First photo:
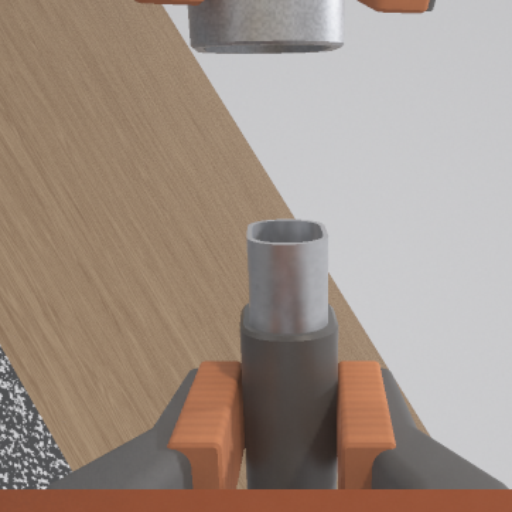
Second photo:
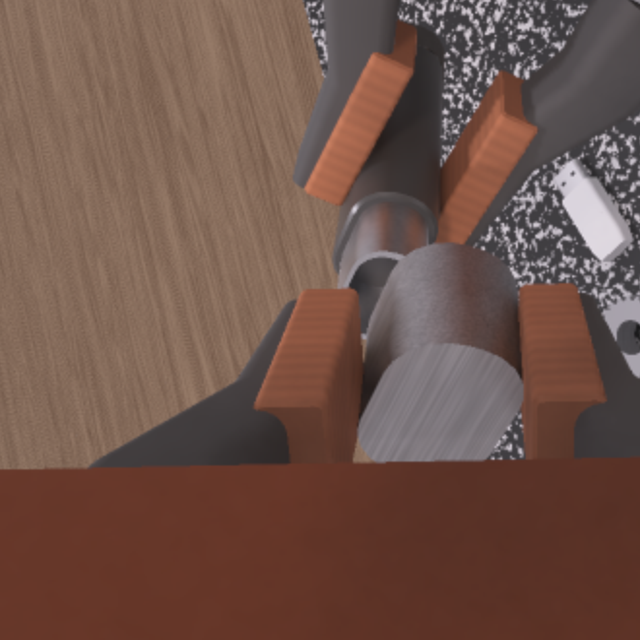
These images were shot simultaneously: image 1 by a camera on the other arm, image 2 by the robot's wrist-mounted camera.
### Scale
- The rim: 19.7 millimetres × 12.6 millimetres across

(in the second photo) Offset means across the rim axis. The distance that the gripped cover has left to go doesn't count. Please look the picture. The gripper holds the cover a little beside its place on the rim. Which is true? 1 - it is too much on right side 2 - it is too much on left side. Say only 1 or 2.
1
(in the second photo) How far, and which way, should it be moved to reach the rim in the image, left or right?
9.3 mm left
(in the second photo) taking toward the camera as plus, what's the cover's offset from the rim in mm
+20.0 mm
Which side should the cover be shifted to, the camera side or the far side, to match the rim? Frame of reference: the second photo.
The far side, 20.0 mm.
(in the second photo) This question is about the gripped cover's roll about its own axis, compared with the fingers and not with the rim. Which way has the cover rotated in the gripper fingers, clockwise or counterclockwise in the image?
Clockwise
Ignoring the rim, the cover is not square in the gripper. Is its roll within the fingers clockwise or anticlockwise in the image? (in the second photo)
Clockwise
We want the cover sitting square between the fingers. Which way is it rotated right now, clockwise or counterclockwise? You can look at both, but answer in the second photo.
Right now it's rotated clockwise, by 23°.
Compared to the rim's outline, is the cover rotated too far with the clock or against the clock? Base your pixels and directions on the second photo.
against
